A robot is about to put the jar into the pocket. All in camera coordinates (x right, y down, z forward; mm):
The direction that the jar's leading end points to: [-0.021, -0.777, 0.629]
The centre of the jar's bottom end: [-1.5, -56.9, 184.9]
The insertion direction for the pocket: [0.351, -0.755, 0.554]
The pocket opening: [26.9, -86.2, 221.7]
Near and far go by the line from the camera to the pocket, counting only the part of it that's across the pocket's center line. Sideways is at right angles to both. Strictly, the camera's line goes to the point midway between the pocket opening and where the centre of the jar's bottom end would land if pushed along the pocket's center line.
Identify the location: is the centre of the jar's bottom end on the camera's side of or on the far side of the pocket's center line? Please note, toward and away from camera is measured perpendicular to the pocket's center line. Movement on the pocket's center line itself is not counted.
Camera's side

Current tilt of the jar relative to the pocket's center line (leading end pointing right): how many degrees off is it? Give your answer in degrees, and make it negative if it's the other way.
-19

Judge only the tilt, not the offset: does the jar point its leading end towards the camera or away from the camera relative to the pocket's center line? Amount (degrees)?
Away, 11°

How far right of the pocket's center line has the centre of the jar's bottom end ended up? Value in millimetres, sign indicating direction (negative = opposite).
-14.5
